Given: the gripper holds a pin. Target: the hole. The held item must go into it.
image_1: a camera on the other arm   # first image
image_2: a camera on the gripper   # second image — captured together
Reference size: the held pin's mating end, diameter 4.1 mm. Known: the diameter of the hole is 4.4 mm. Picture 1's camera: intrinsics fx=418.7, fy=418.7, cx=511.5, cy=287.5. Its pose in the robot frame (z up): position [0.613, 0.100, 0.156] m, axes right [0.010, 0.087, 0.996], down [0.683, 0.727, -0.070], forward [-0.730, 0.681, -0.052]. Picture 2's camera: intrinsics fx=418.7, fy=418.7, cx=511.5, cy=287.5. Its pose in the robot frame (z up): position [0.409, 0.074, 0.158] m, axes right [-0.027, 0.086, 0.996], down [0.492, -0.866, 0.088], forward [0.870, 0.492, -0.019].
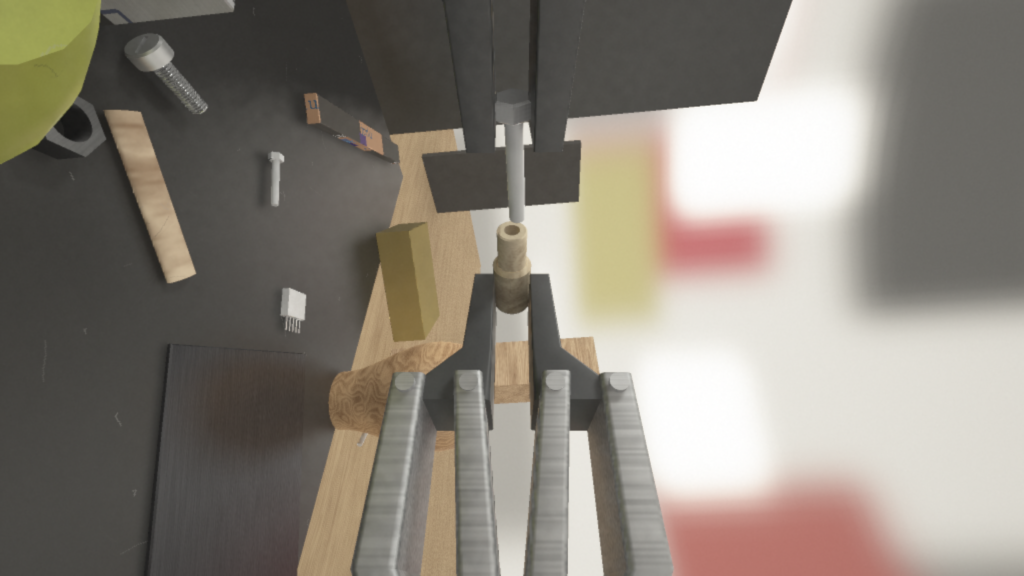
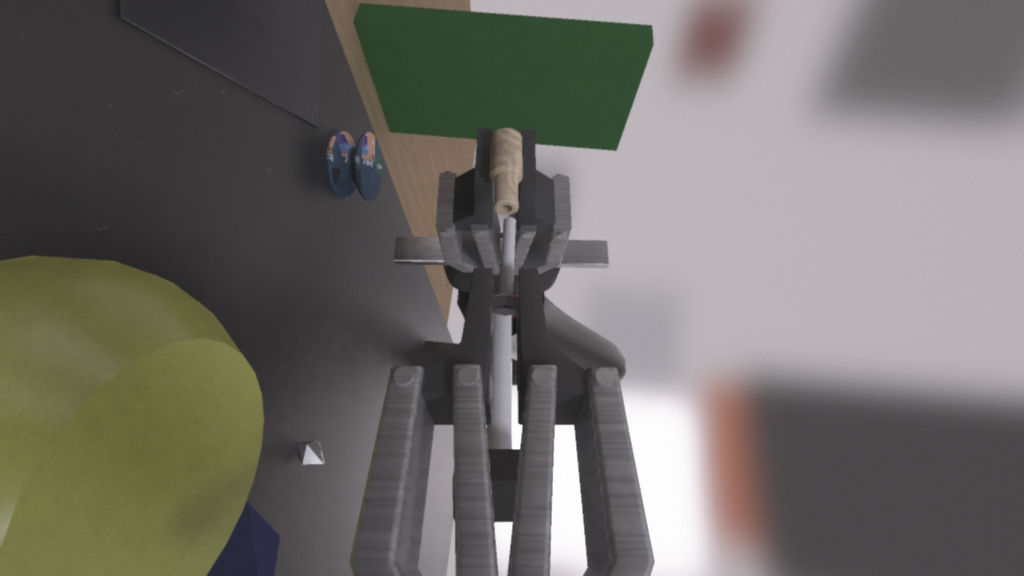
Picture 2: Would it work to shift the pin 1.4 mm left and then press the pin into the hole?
No. Swing the pin's back end 2.2° right, pivoting on its tip. Then make that move, and guide it straight in.

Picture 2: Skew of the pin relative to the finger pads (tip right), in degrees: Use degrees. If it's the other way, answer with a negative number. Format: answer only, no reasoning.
2.2
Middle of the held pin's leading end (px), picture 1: (517, 219)
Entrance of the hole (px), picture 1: (512, 230)
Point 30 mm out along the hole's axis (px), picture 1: (512, 125)
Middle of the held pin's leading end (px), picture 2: (509, 219)
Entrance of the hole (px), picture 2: (505, 208)
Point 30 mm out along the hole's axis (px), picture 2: (504, 290)
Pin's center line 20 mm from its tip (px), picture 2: (506, 274)
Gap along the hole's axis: 4.1 mm
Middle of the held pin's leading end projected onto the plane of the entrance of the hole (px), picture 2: (509, 209)
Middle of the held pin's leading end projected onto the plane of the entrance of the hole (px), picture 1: (517, 231)
